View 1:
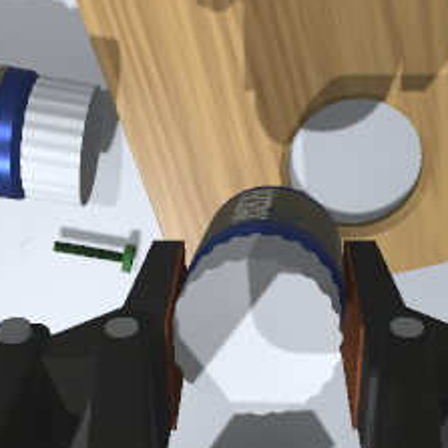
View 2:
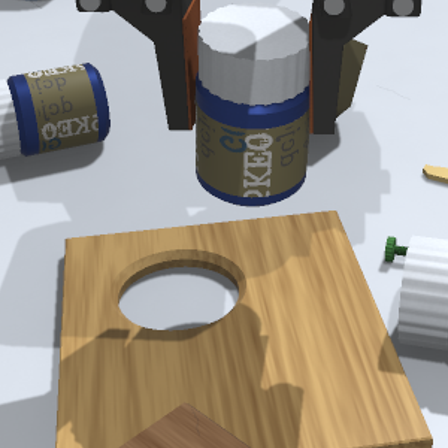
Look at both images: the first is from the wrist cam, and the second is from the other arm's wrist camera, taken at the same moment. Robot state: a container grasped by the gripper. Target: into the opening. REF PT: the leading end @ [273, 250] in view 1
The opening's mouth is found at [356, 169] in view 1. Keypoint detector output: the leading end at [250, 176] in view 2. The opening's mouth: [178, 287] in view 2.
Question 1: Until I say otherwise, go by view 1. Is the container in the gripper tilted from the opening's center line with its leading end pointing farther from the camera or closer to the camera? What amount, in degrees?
9° farther
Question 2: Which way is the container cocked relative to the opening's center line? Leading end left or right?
Right
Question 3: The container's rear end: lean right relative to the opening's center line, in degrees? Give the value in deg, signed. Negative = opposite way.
-3
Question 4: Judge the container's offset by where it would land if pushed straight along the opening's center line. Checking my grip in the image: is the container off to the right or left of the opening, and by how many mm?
Left, 20.4 mm
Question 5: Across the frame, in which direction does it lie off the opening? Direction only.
left
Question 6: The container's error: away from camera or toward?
Away from the camera.
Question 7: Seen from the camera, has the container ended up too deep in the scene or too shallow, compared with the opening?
Too deep
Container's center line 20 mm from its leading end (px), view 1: [266, 285]
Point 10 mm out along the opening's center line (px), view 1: [360, 185]
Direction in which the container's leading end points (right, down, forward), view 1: [0.08, -0.39, 0.92]
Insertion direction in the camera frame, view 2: [0.02, 0.90, 0.43]
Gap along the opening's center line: 31.8 mm
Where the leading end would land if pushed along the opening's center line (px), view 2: [254, 278]
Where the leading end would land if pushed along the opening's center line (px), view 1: [272, 189]
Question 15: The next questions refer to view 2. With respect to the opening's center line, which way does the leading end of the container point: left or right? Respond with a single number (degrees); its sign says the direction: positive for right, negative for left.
-3
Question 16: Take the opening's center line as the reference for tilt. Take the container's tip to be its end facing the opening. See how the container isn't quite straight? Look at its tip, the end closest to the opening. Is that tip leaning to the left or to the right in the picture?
Left
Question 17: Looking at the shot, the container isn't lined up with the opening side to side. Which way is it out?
Right
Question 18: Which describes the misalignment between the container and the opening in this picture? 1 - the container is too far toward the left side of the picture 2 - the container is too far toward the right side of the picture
2
